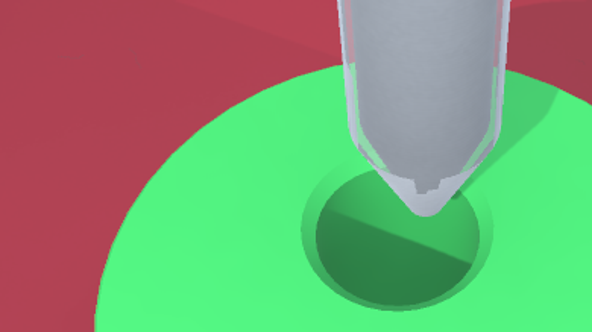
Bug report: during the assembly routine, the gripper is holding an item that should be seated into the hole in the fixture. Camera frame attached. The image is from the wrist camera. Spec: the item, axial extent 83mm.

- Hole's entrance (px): (397, 227)
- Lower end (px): (425, 202)
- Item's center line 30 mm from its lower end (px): (424, 18)
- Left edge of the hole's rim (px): (314, 227)
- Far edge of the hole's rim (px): (396, 158)
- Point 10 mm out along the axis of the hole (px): (395, 178)
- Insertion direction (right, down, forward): [-0.03, 0.42, 0.91]
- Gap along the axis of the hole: 2 mm
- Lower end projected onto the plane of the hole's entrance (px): (425, 211)
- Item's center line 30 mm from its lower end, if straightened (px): (425, 29)
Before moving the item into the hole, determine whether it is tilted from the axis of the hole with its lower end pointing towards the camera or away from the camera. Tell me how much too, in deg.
Towards, 3 deg
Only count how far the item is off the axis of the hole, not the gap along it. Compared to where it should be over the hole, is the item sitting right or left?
right
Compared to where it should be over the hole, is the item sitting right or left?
right
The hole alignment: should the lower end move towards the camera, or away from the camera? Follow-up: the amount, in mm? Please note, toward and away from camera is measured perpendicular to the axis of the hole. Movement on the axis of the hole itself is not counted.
Towards, 2 mm
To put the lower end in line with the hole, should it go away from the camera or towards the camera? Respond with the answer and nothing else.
Towards
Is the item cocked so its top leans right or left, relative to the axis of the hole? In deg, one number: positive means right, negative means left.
0
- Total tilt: 3 deg
